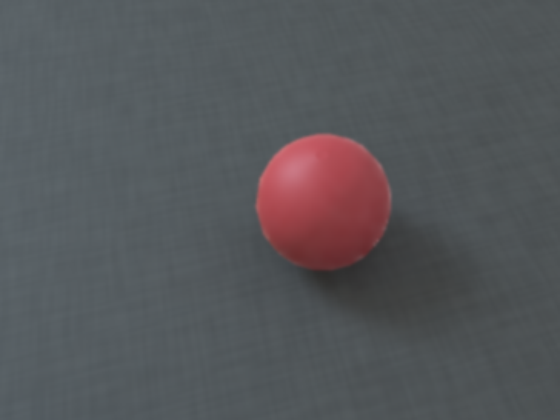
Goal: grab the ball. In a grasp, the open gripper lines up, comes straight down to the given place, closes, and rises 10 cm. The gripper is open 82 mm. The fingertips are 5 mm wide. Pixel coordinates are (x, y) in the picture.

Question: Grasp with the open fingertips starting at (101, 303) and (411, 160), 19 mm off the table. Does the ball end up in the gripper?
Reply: Yes.
